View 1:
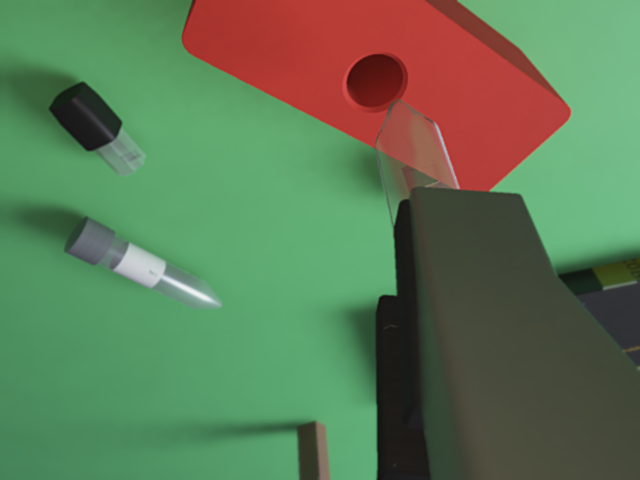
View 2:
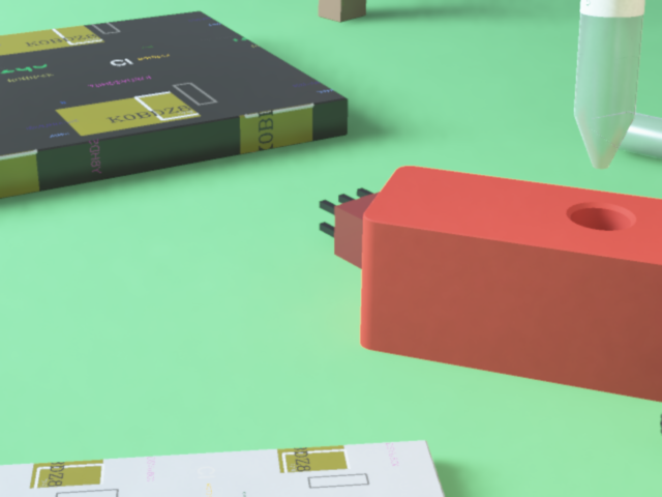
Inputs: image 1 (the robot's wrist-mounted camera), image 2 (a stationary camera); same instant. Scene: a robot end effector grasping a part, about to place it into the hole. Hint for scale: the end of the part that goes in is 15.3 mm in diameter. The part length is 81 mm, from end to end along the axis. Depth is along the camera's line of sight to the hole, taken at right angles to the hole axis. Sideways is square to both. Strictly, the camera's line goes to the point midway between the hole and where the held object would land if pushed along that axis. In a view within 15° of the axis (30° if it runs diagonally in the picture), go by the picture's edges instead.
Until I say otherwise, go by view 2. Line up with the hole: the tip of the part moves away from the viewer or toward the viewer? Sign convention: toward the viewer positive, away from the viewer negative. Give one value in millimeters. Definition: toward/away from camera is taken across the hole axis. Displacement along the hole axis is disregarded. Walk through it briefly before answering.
View 2: tip at [600, 167], hole at [601, 216]
View 1: tip at [397, 105], hole at [375, 83]
Let g be the gap along the axis, d the offset away from view 2's camera, and s the offset to the right in view 2
s ≈ -1.7 mm
In view 2 it looks 12.6 mm out along the axis: 0.92 g + 0.4 d = 12.6
In view 1 it looks 3.5 mm across the axis (right is positive): -0.76 d - 0.65 s = 3.5
Solving: g = 15.1 mm, d = -3.2 mm
So: -3.2

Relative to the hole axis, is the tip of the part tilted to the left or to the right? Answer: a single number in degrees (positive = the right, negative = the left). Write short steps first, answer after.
Tip at [600, 167]
30 mm back along its center line: [609, 51]
If it were straight, that would be at [614, 54]
The difference has a component of 5.6 px to the left
At about 4.11 px/mm, that's 5.6 / 4.11 = 1.4 mm
Its tail end leans asin(1.4 / 30) = 3° that way, so its tip points to the right
So: +3

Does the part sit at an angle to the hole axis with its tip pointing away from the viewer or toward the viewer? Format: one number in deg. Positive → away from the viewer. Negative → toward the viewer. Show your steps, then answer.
If it were straight, the part would be seen about 69° from end-on
It's seen about 74° from end-on
Its tail end leans 74 - 69 = 5° away from the viewer, so its tip points toward the viewer
So: -5
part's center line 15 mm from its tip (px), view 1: [408, 145]
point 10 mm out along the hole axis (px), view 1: [381, 102]
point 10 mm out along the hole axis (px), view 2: [605, 181]
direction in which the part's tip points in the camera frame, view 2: [0.01, 0.94, 0.34]
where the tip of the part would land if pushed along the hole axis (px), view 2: [594, 220]
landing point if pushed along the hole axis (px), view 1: [386, 76]

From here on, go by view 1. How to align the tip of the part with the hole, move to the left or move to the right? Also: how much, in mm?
left, 3.6 mm

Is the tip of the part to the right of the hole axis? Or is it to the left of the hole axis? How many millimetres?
right, 3.6 mm
